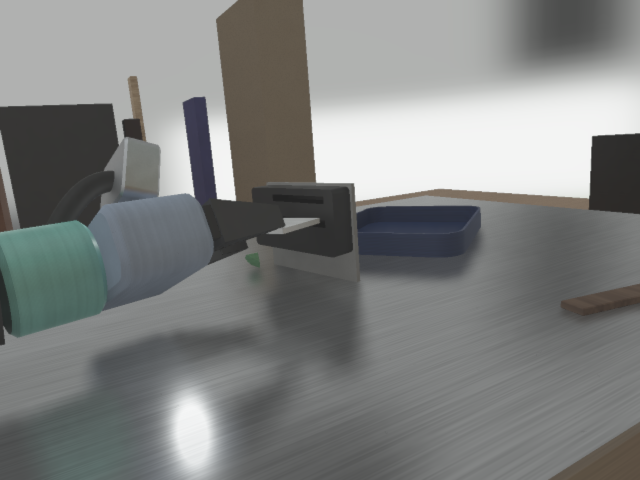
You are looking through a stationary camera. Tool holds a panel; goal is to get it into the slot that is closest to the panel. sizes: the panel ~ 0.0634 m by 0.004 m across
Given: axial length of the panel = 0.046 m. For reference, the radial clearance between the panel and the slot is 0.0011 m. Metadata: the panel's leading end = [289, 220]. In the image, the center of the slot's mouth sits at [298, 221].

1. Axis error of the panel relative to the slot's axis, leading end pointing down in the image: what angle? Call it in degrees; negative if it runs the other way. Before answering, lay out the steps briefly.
Leading end at [289, 220]
10 mm back along its center line: [281, 222]
If it were straight, that would be at [280, 222]
The difference has a component of 0.4 px down in the image
At about 1.21 px/mm, that's 0.4 / 1.21 = 0.3 mm
Its tail end leans asin(0.3 / 10) = 2° that way, so its leading end points up in the image
So: -2
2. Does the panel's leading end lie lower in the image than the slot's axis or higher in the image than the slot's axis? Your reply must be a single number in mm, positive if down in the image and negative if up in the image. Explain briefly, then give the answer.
Leading end at [289, 220], slot at [298, 221]
Gap along the axis ≈ 9.9 mm
Pushed straight in, it lands at [298, 218]
Its miss has a component of 2.9 px up in the image
Scale that way ≈ 1.16 px/mm
Offset = 2.9 / 1.16 = 2.5 mm
So: -2.5
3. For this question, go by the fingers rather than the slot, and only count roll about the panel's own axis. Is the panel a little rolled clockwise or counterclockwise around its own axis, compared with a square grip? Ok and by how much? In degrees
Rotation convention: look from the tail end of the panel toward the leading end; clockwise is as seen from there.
22° clockwise
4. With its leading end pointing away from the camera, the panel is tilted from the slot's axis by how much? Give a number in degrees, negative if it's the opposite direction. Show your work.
Leading end at [289, 220]
10 mm back along its center line: [281, 222]
If it were straight, that would be at [280, 222]
The difference has a component of 1.3 px closer to the camera
At about 0.74 px/mm, that's 1.3 / 0.74 = 1.8 mm
Its tail end leans asin(1.8 / 10) = 10° that way, so its leading end points farther from the camera
So: 10
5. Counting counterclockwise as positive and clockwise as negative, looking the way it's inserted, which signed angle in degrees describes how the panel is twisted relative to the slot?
2°
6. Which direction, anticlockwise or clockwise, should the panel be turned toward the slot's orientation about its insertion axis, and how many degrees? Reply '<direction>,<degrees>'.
clockwise,2
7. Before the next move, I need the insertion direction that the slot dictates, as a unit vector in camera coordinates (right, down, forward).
[0.73, -0.19, 0.66]
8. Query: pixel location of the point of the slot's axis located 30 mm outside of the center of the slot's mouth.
[271, 227]
